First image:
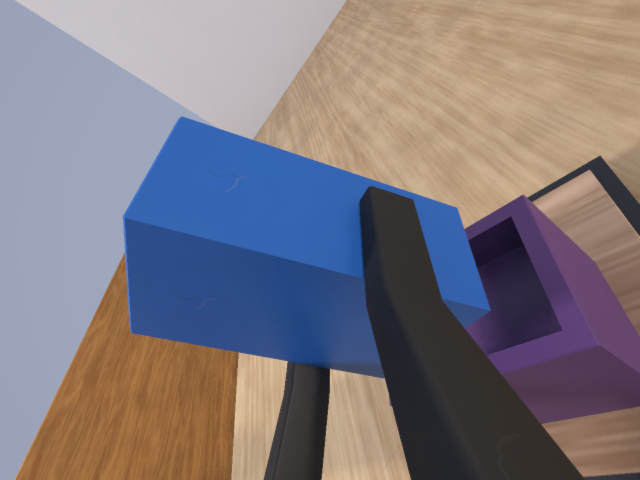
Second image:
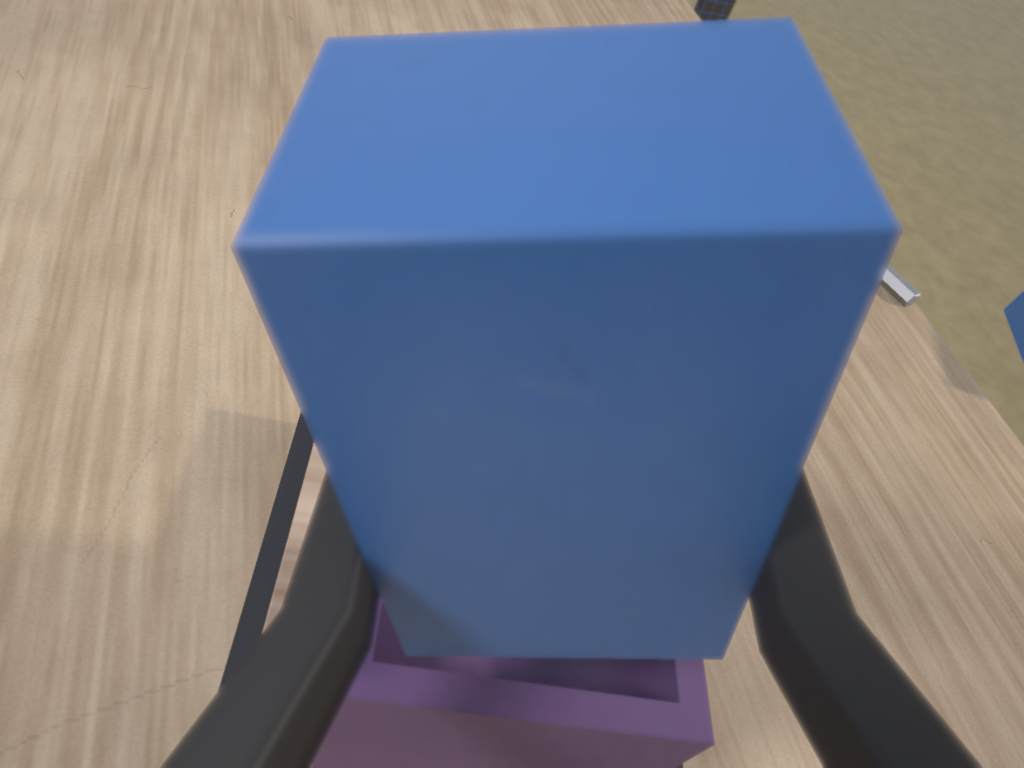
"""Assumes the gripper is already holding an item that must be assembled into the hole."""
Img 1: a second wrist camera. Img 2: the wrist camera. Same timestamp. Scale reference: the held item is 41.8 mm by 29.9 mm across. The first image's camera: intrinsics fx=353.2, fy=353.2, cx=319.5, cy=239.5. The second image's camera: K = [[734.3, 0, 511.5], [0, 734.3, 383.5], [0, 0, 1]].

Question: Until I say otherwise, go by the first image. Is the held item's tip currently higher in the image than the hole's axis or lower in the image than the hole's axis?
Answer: lower
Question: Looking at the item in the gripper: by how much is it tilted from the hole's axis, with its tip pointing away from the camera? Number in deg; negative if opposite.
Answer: -12
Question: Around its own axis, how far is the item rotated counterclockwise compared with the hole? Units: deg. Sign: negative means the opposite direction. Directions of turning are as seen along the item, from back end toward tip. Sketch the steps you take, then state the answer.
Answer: Across its tip, its midline runs from (414, 256) to (432, 349)
Matched to the hole, that would run from (415, 256) to (431, 349)
So it's rolled about 0°
Answer: 0
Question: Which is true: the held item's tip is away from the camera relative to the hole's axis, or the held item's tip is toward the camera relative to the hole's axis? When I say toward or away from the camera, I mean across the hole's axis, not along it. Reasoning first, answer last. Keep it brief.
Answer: The first image: tip at (422, 298), hole at (454, 301)
The second image: tip at (560, 556), hole at (534, 572)
Let g be the gap along the axis, d the offset away from the first image's camera, and s the offset downward in the first image
s ≈ 3.5 mm
In the first image it looks 7.2 mm out along the axis: 0.64 g + 0.76 d - 0.02 s = 7.2
In the second image it looks 2.1 mm across the axis (right is positive): -0.94 d - 0.35 s = 2.1
Solving: g = 15.6 mm, d = -3.5 mm
Answer: toward
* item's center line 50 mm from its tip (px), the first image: (239, 252)
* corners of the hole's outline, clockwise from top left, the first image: (388, 284), (511, 216), (562, 330), (400, 383)
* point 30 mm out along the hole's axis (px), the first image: (384, 261)
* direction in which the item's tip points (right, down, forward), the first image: [0.93, 0.26, 0.25]
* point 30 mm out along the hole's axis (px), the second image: (595, 475)
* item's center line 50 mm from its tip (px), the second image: (557, 302)
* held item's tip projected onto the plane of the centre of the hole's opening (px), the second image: (531, 600)
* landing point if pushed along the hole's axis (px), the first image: (457, 317)
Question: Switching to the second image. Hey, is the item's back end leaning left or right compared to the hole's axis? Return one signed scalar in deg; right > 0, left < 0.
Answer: -18
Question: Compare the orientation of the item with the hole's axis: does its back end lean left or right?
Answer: left
